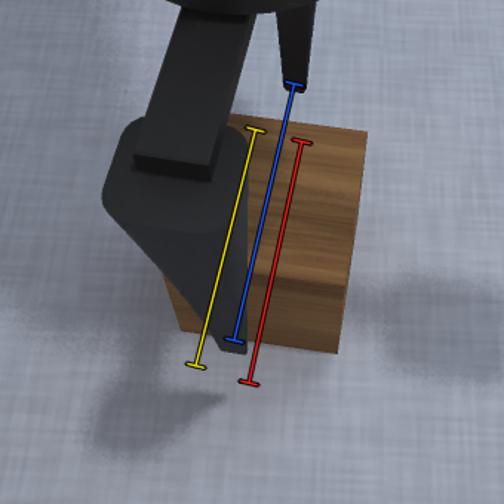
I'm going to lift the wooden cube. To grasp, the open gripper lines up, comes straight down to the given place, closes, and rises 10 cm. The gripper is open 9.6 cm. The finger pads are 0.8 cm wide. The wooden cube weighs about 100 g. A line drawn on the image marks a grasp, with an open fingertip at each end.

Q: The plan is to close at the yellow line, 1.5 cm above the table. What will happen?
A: It's held firmly, and lifts cleanly.
